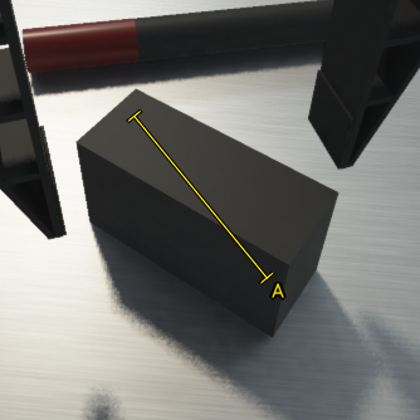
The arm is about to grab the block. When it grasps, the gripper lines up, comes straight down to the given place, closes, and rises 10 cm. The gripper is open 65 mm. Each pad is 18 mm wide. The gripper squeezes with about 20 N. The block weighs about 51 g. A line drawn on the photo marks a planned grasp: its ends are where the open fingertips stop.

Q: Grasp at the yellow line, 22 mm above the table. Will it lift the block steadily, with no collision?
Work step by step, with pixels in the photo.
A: Open fingertips: (134, 116) and (266, 278)
Way in: a finger hits the block at (304, 232).
Answer: No.
